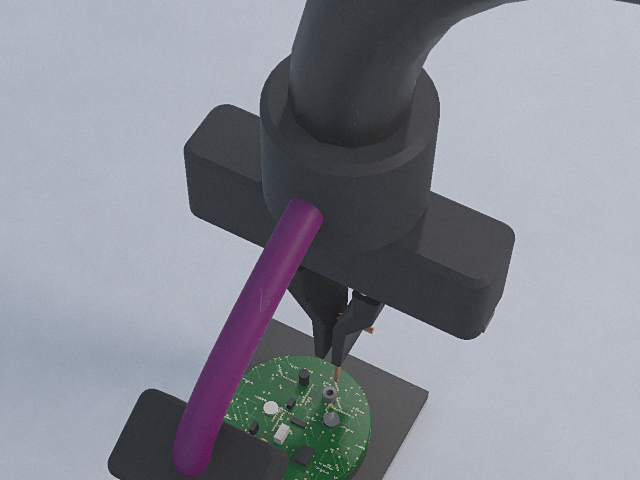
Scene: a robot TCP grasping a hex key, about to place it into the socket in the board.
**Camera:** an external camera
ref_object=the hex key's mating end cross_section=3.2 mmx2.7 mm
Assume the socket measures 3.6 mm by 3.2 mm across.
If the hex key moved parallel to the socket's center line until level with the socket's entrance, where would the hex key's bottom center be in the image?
x=336, y=387
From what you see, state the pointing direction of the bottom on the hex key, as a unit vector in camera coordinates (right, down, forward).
[-0.03, 0.69, 0.72]
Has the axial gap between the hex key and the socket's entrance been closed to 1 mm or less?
No
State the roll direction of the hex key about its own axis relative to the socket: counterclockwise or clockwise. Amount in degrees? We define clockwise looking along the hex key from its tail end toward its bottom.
Unclear from this view: somewhere between 24° clockwise and 15° counterclockwise. A closer look or another angle would help.
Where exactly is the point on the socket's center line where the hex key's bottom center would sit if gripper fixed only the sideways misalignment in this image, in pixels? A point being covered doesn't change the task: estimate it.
x=329, y=385
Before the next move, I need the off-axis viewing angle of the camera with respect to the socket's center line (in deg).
28°
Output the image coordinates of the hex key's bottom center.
x=336, y=380
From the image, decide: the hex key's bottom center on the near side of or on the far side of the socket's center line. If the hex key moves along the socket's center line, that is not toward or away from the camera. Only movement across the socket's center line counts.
Far side
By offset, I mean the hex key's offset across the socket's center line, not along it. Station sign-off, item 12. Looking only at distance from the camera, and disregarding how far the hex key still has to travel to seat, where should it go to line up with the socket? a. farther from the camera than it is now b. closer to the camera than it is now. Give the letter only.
b
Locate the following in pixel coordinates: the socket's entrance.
x=329, y=392
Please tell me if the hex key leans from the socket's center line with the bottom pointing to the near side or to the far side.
Near side
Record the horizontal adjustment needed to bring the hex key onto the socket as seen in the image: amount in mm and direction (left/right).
3.3 mm left
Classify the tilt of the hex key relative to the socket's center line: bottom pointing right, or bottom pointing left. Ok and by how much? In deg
Left, 2°
